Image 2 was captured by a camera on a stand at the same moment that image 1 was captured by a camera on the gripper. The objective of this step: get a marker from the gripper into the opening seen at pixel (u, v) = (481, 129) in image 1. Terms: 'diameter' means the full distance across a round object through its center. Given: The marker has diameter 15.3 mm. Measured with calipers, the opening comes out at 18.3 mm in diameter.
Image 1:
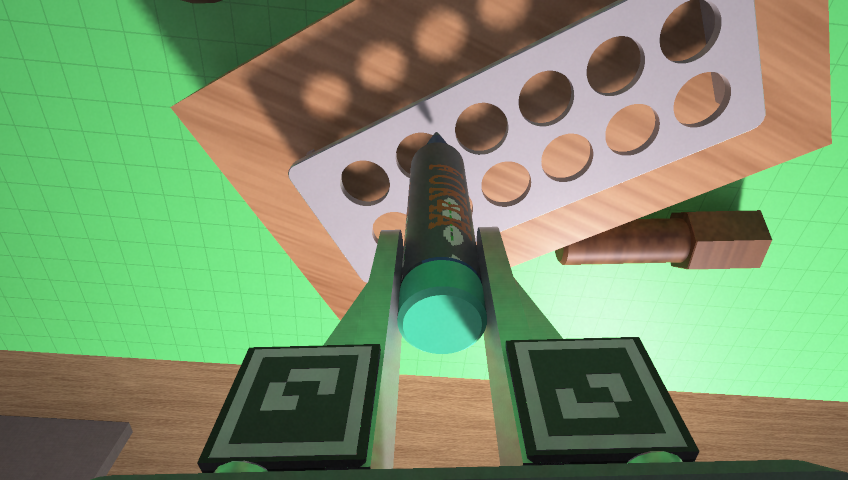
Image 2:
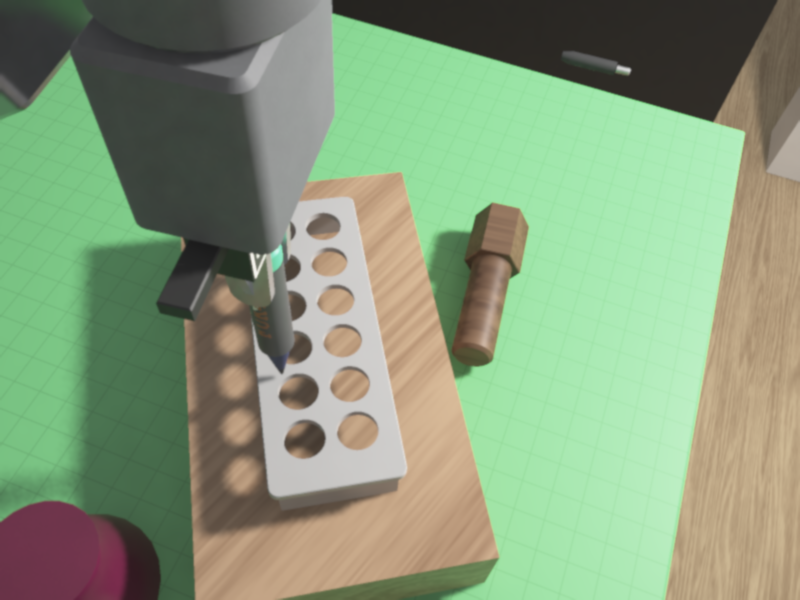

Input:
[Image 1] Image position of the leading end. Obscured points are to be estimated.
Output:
(436, 134)
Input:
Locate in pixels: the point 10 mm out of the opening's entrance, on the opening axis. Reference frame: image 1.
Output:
(484, 139)
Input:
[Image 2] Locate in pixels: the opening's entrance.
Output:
(292, 347)
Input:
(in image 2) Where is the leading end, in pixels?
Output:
(281, 372)
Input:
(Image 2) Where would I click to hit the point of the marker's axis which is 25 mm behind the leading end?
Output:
(276, 344)
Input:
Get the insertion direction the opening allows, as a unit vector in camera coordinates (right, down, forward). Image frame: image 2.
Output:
[-0.06, 0.54, 0.84]
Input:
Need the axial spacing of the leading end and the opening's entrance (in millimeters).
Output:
3
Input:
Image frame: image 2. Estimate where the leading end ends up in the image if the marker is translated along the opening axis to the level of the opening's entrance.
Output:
(282, 375)
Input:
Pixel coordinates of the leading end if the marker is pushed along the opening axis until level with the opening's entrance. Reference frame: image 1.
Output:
(436, 131)
